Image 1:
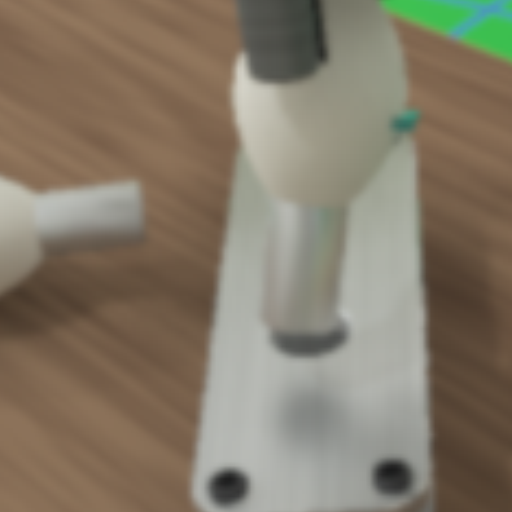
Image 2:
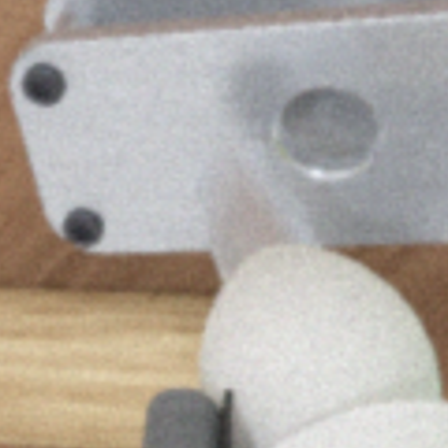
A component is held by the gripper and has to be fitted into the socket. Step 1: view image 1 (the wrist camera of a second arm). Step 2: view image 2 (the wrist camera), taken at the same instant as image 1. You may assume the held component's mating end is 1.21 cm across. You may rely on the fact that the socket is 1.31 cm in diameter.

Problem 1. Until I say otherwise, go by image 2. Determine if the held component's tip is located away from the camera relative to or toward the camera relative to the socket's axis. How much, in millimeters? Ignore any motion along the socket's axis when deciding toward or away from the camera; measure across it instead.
away, 3.0 mm
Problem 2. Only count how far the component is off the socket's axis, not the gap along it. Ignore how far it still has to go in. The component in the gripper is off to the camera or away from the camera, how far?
Away from the camera, 3.0 mm.
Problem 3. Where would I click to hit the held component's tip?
[236, 175]
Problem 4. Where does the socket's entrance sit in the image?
[327, 133]
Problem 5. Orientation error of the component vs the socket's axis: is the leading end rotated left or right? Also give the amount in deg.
left, 25°
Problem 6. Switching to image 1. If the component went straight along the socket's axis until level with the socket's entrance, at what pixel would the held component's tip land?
[304, 370]
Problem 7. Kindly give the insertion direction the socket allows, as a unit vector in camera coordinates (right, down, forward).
[0.05, 0.81, 0.58]
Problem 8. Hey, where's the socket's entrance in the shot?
[309, 329]
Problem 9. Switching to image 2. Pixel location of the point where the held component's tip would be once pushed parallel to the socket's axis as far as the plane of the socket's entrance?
[248, 134]
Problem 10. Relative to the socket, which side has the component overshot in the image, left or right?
Left
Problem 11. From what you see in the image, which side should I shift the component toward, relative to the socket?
The right
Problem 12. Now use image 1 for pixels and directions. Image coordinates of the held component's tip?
[298, 323]
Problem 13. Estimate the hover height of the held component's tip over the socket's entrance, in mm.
9.4 mm
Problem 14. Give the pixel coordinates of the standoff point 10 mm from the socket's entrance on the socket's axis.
[303, 280]
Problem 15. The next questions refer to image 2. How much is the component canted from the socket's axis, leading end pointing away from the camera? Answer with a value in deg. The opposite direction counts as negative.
-2
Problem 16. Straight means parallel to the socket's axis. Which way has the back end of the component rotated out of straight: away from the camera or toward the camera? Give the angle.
Away from the camera, 2°
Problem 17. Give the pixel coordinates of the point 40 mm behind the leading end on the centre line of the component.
[330, 414]
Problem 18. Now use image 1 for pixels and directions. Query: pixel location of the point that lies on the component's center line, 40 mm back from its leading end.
[324, 60]
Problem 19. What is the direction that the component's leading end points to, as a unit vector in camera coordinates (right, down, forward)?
[-0.11, 0.97, 0.22]
